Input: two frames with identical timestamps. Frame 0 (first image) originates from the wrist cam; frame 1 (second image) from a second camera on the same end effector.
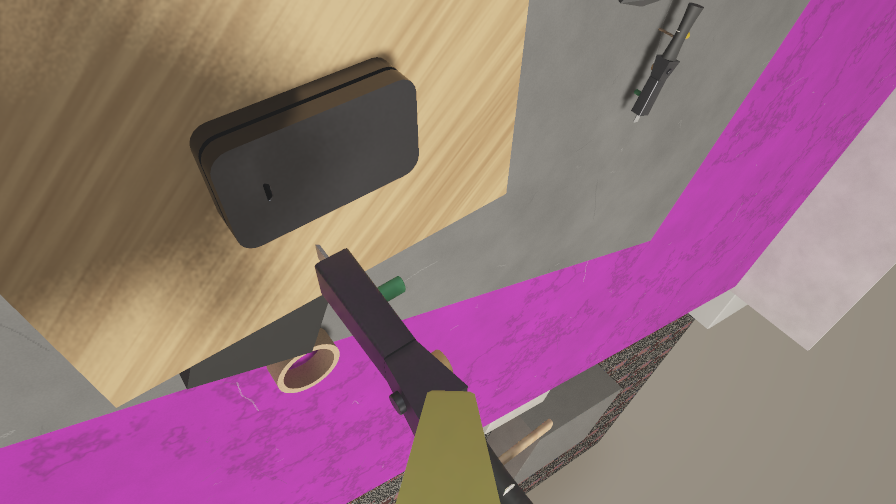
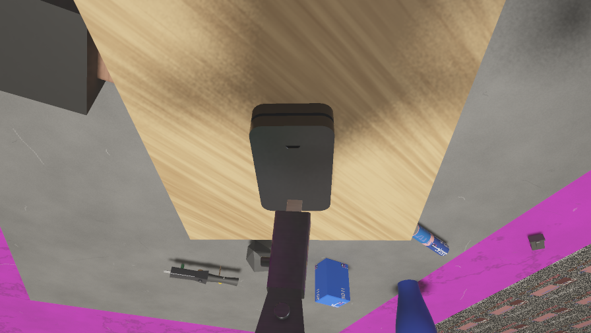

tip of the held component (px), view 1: (318, 250)
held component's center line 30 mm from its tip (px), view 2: (284, 308)
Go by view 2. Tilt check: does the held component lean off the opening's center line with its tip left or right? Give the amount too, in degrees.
right, 3 degrees
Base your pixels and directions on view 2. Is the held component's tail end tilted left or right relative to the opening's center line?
left
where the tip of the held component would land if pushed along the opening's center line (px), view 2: (296, 147)
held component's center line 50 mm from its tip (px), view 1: (495, 486)
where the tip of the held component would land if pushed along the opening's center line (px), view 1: (268, 186)
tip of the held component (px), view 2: (294, 200)
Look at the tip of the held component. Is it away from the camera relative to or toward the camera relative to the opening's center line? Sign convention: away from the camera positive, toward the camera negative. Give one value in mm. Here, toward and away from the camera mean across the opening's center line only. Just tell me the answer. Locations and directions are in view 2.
0.3
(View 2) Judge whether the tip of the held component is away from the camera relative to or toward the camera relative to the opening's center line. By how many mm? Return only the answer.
away, 0.3 mm
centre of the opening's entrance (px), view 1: (268, 191)
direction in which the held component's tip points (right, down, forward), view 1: [-0.59, -0.66, 0.46]
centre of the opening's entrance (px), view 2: (292, 147)
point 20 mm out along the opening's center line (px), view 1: (317, 254)
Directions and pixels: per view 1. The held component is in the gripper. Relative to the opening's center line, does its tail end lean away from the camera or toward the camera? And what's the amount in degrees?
away, 3 degrees
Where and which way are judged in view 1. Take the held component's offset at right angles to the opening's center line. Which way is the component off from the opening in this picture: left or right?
right
